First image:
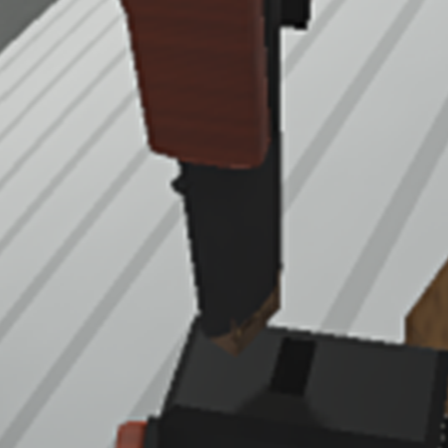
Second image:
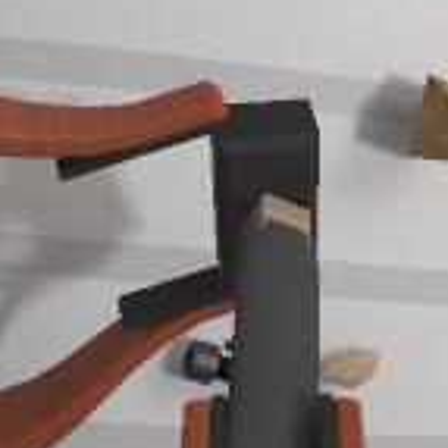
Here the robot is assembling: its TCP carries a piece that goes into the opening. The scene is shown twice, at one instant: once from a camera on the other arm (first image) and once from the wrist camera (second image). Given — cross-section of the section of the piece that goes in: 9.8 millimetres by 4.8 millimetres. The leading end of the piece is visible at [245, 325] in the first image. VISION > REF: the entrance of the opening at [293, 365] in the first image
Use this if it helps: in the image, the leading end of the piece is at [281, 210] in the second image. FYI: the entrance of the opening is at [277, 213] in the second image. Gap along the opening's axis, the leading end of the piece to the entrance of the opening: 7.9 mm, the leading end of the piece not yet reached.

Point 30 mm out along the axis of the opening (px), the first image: [286, 211]
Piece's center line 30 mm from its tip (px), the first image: [235, 189]
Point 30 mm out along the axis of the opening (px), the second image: [300, 310]
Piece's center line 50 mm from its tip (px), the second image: [274, 412]
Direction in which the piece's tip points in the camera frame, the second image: [0.01, -0.67, 0.74]
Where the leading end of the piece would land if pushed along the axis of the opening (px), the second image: [275, 187]
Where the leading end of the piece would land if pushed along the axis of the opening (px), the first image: [248, 361]

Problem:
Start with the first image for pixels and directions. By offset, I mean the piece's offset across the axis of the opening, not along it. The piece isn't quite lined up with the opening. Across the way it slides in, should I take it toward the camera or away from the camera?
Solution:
toward

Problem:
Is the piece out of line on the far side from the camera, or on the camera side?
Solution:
On the far side from the camera, 1.4 mm.

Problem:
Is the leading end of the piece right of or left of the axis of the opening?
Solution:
Left

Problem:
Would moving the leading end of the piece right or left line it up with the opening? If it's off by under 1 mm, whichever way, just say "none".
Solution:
Right

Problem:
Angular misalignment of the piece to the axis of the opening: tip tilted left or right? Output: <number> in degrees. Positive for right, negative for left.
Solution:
-1

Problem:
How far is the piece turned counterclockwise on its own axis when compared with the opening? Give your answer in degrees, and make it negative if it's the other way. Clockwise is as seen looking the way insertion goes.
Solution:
-26

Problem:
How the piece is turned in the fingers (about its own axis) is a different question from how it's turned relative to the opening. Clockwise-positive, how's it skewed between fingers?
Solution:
+26°

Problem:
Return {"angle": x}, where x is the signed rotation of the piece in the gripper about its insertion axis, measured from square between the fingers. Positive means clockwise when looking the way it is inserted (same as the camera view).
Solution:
{"angle": 26}

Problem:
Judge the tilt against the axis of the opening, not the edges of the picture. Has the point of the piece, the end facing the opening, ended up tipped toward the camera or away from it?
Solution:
Away from it

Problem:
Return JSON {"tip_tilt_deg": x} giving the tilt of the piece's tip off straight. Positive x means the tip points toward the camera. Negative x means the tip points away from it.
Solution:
{"tip_tilt_deg": -10}
